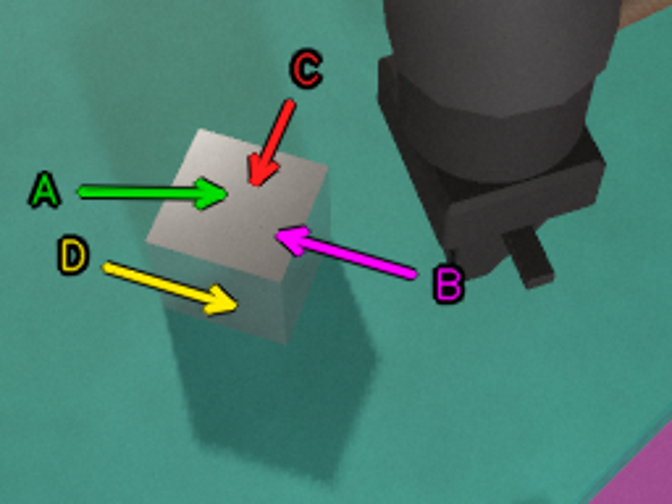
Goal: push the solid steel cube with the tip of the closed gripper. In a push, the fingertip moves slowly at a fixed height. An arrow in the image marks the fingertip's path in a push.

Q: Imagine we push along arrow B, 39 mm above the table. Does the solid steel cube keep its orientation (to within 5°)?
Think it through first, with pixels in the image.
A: The push goes from (412, 274) to (281, 235).
In the image, it goes mostly left.
The center of mass is at (243, 238). Projected to the push's height, it's at (241, 225).
The push's line passes through the center of mass.
Pushing left, through the center of mass, slides it with almost no turn.
Answer: Yes.
